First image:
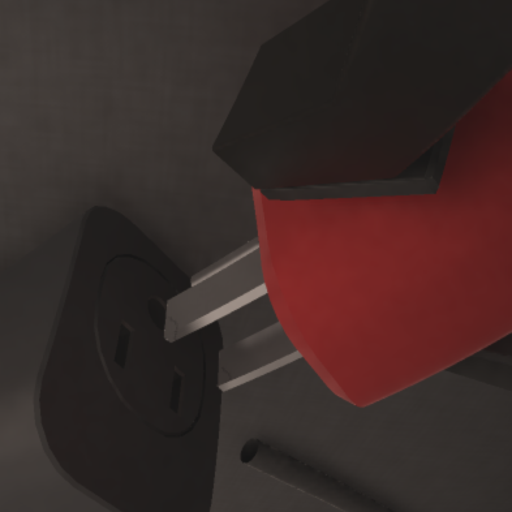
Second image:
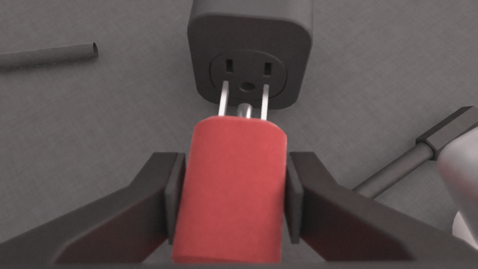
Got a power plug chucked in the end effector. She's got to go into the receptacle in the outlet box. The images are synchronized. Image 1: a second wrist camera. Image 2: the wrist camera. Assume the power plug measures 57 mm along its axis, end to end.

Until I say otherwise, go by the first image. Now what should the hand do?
It's lined up and straight, so guide it straight in.
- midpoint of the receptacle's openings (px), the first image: (156, 341)
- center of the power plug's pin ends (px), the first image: (196, 320)
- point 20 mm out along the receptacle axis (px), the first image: (269, 282)
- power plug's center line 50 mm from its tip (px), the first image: (506, 120)
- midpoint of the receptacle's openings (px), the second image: (247, 77)
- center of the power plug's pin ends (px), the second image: (245, 96)
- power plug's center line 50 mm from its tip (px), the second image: (228, 251)
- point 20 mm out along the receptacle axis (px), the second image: (241, 129)
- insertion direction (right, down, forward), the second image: [0.10, -0.89, 0.45]
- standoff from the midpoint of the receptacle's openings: 7.5 mm
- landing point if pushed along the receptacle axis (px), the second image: (247, 78)
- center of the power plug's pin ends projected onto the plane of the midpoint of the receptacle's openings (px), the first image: (156, 340)
